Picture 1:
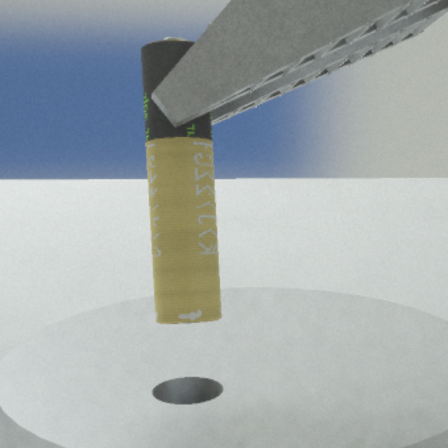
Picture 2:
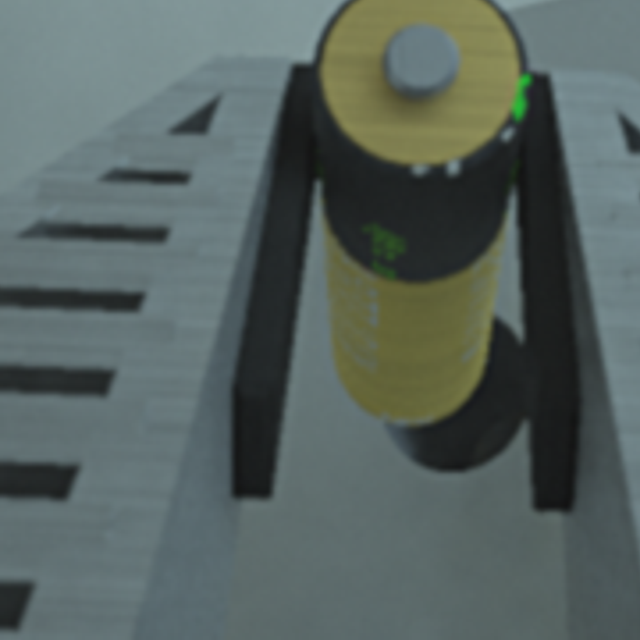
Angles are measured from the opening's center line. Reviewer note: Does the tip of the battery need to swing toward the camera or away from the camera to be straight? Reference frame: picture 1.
The tip needs to swing 15° away from the camera.
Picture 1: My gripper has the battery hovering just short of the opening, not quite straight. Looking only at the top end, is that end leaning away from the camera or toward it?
Away from the camera.
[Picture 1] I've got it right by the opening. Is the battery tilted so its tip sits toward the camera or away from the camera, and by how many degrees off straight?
Tip toward the camera, 15°
